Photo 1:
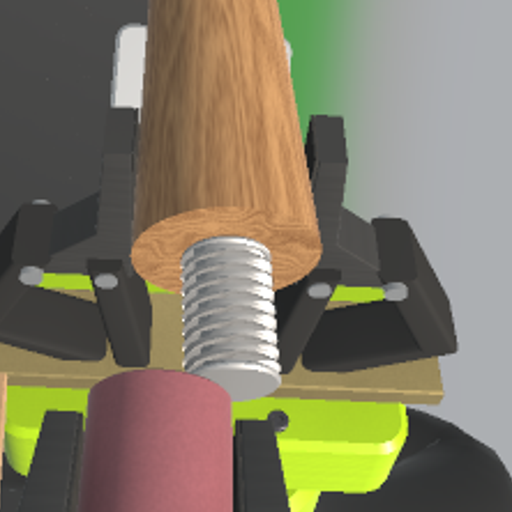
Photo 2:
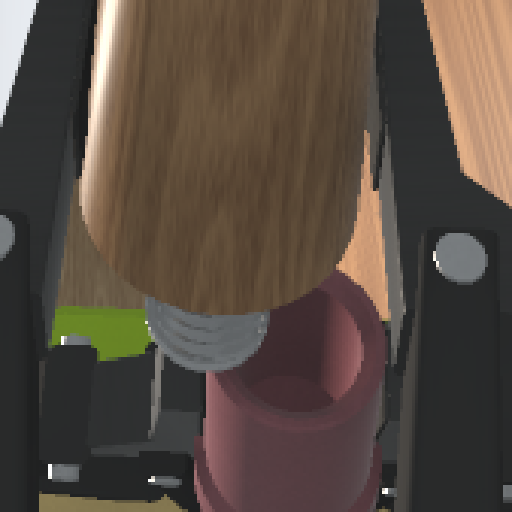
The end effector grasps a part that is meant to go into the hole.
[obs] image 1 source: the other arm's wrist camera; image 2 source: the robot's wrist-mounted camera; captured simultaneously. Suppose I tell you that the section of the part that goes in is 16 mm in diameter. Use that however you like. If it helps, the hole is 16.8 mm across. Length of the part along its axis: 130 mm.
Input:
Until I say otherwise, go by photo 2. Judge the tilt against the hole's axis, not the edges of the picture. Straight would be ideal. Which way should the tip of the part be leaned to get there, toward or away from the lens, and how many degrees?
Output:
Away from the lens, 3.8°
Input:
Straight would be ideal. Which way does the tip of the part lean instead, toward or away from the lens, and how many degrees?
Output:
Toward the lens, 3.8°
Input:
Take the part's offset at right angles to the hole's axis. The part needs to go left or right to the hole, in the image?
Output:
Right
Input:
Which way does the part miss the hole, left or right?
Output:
left
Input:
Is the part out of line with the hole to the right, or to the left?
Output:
left
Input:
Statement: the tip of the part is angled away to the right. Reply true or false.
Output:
false
